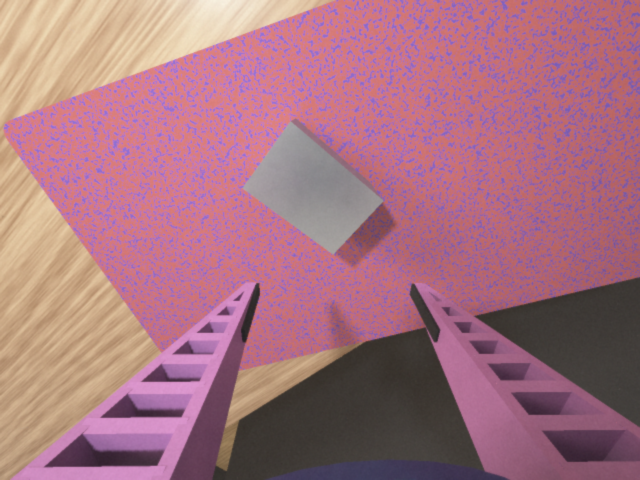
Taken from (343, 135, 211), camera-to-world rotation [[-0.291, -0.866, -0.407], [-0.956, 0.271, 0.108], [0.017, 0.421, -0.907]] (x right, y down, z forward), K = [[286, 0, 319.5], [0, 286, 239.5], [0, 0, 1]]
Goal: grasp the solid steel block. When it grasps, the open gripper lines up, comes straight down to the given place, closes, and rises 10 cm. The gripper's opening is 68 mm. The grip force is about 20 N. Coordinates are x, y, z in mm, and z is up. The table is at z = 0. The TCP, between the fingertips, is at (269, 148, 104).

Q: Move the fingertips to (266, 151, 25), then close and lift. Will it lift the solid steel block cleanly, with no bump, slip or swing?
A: No.
